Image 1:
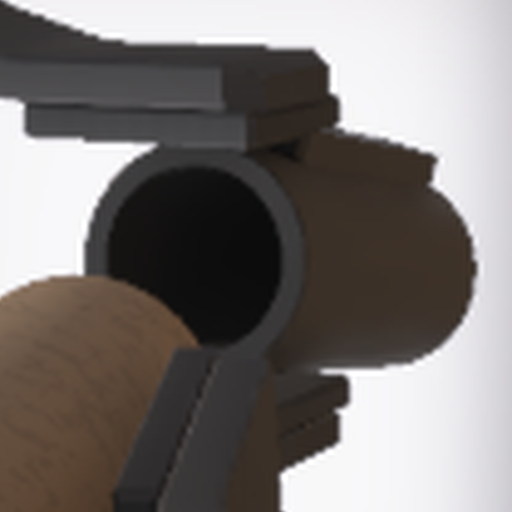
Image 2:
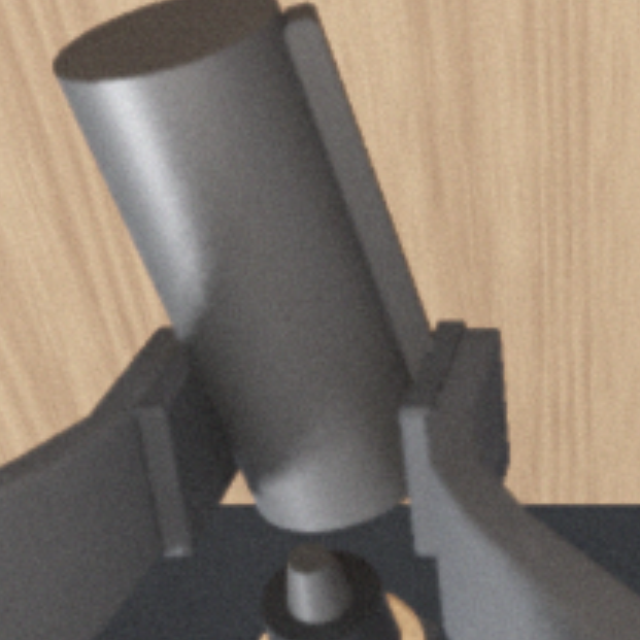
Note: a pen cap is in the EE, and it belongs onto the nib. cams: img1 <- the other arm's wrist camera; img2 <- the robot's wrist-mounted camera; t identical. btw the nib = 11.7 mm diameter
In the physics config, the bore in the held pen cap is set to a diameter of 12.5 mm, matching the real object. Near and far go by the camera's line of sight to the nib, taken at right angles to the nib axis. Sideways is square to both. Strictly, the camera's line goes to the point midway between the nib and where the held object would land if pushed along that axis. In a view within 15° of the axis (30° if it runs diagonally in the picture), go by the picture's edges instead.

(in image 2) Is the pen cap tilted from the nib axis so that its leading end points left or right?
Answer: right

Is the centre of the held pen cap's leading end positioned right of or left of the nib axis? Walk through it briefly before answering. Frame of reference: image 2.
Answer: Leading end at (350, 472), nib at (308, 558)
Gap along the axis ≈ 8.5 mm
Pushed straight on, it lands at (367, 535)
Its miss has a component of 63.0 px right
Scale that way ≈ 11.9 px/mm
Offset = 63.0 / 11.9 = 5.3 mm
Answer: right

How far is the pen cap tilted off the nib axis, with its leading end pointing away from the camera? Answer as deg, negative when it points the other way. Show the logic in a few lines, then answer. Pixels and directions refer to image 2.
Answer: Leading end at (350, 472)
30 mm back along its center line: (215, 151)
If it were straight, that would be at (272, 192)
The difference has a component of 66.8 px away from the camera
At about 8.58 px/mm, that's 66.8 / 8.58 = 7.8 mm
Its rear end leans asin(7.8 / 30) = 15° that way, so its leading end points toward the camera
Answer: -15
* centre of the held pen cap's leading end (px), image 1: (193, 259)
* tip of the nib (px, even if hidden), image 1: (133, 355)
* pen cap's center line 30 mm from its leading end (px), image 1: (344, 267)
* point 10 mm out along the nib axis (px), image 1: (164, 325)
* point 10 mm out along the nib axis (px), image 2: (284, 483)
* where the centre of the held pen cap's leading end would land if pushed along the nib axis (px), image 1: (169, 282)
